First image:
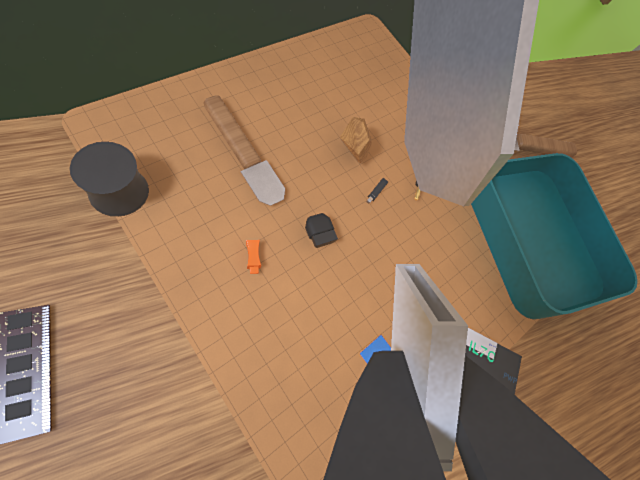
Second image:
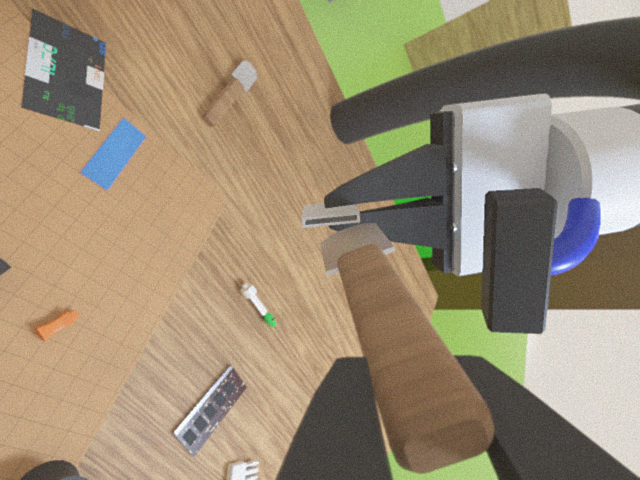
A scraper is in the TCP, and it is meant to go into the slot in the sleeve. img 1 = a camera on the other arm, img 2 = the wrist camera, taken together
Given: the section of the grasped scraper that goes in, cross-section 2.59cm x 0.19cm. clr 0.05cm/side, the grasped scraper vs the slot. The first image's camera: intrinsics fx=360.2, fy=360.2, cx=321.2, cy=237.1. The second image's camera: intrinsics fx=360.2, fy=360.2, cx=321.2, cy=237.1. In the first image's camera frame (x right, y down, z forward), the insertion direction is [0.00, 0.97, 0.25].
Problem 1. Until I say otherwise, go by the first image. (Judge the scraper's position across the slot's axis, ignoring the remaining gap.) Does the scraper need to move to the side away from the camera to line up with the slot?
Yes

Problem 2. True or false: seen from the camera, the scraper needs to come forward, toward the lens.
False

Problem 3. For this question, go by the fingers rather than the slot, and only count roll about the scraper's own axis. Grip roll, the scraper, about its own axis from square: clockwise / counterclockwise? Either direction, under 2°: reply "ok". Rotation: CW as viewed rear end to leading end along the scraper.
counterclockwise

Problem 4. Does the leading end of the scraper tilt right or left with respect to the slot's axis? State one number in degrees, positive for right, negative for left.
-1

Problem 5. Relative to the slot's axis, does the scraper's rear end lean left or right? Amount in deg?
right, 1°

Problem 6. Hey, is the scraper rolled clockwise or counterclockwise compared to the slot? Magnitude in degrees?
counterclockwise, 15°

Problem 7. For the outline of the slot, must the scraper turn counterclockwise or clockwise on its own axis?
clockwise

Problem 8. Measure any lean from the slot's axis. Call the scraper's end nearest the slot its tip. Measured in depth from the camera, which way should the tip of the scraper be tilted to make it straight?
Toward the camera

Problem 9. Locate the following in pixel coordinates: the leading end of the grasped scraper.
x=441, y=197

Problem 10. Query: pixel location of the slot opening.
x=424, y=288

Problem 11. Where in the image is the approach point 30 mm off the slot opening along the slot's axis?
x=437, y=125

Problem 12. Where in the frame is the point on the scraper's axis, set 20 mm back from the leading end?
x=456, y=61

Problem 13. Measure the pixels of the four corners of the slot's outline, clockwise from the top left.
x=402, y=265, x=415, y=266, x=456, y=321, x=438, y=321

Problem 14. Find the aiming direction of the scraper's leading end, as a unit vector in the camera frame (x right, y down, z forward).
[0.00, 0.95, 0.31]

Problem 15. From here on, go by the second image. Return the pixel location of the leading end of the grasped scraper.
x=345, y=229

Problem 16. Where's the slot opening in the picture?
x=330, y=220

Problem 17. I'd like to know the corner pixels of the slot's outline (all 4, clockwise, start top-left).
x=304, y=219, x=356, y=214, x=357, y=220, x=305, y=225

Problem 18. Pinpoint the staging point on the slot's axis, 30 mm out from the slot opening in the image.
x=332, y=238

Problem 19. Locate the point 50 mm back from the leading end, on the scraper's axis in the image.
x=365, y=272

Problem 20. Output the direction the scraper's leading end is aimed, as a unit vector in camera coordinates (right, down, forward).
[-0.07, -0.30, 0.95]

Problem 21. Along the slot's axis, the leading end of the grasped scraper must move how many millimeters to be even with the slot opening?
18.5 mm

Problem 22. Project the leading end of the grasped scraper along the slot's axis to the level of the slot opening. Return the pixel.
x=343, y=219

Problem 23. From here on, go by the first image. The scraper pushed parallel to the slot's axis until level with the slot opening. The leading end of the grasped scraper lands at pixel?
x=432, y=302

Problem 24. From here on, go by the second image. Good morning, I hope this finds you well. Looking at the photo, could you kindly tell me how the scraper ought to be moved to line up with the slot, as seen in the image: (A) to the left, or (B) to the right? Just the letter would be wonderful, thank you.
A
